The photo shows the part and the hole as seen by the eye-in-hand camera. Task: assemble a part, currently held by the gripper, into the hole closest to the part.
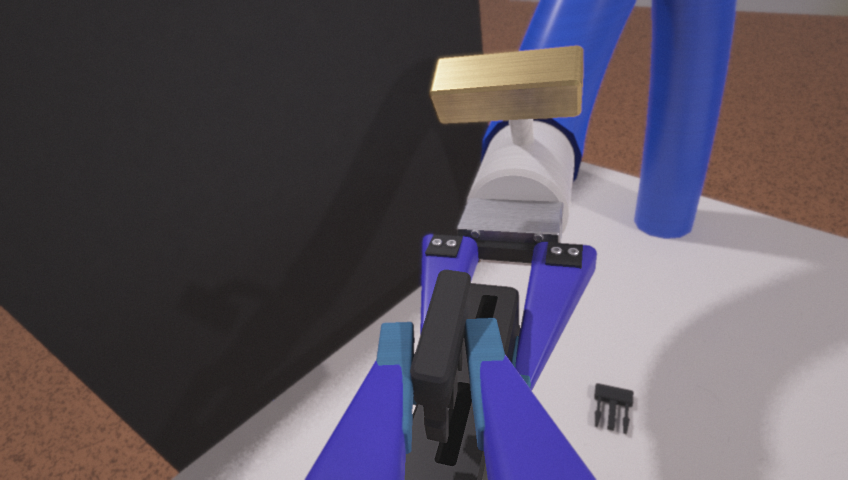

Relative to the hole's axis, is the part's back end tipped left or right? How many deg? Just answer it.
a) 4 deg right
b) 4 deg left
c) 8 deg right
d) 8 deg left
a
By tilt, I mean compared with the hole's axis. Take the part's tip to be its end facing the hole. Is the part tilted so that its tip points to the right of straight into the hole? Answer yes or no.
no
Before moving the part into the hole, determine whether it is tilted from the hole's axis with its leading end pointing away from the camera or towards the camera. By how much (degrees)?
9 deg away
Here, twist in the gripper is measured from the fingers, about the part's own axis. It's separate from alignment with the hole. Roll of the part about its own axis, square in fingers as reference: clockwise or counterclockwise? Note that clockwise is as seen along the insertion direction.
clockwise
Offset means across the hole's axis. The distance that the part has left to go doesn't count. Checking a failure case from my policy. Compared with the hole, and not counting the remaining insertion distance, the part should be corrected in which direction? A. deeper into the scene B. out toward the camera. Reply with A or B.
A
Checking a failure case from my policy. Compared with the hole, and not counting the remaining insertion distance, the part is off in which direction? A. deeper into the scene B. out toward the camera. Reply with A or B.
B
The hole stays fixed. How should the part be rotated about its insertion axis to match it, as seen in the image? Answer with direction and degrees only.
clockwise 2 degrees
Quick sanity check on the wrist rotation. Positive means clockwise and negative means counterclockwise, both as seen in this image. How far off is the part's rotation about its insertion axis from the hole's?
-2°
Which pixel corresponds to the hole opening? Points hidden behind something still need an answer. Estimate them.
(456, 420)
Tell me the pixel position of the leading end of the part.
(445, 398)
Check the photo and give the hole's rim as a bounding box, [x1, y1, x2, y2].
[433, 381, 476, 467]
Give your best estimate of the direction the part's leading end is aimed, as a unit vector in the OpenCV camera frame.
[0.05, 0.70, 0.71]
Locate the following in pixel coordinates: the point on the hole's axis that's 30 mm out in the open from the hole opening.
(447, 362)
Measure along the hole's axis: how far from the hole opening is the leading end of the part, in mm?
14.0 mm
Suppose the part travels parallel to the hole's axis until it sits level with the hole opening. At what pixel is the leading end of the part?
(450, 424)
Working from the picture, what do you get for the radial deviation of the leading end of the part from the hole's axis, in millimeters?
2.4
